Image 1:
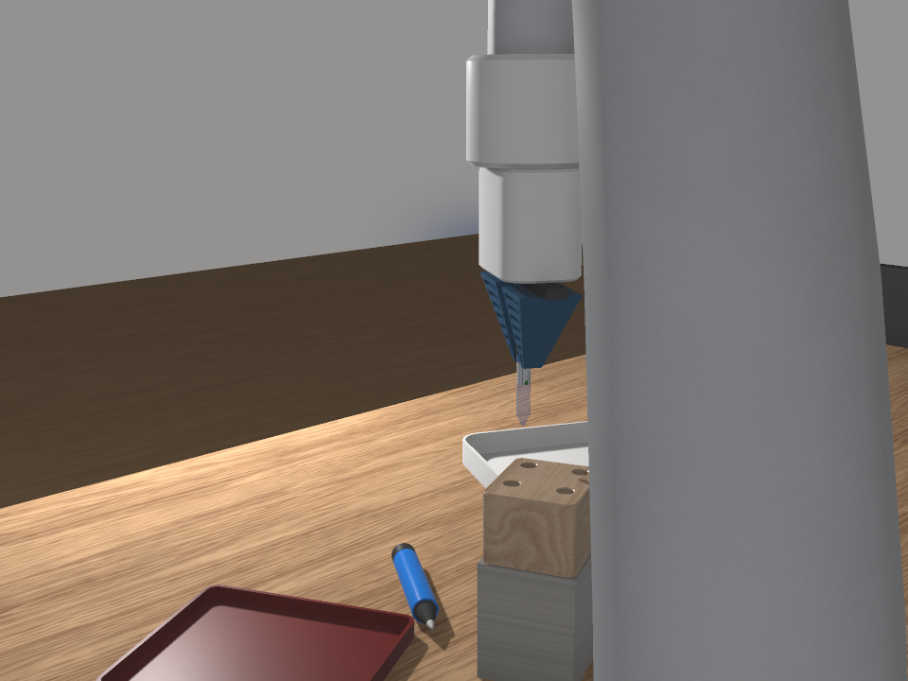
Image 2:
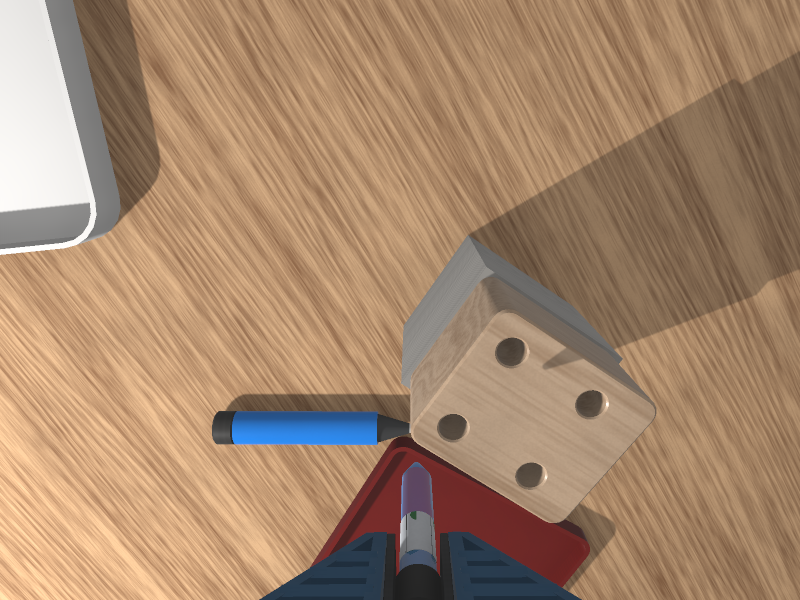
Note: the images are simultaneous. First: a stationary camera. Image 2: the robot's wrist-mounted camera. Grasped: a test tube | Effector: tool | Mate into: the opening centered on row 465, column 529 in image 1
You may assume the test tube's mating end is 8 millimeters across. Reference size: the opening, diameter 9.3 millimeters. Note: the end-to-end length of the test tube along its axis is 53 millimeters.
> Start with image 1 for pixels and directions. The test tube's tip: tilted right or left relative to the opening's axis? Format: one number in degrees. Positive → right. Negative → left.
0.0
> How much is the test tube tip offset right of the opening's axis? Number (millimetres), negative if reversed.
-4
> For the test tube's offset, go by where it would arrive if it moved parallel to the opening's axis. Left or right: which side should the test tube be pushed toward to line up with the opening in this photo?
right
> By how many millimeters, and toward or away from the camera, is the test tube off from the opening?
11 mm away from the camera.
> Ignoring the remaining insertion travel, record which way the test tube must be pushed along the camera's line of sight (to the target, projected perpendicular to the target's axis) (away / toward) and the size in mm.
Toward, 11 mm
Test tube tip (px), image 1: (523, 425)
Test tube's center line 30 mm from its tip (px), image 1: (523, 376)
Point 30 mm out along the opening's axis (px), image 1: (529, 415)
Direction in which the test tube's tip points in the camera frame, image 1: [0.00, 0.97, 0.24]
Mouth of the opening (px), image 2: (453, 427)
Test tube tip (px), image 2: (416, 465)
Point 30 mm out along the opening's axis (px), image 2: (461, 483)
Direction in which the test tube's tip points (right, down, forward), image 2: [0.02, -0.28, 0.96]
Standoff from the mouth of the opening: 20 mm
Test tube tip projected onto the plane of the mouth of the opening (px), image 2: (415, 429)
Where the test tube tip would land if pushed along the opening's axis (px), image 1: (522, 458)
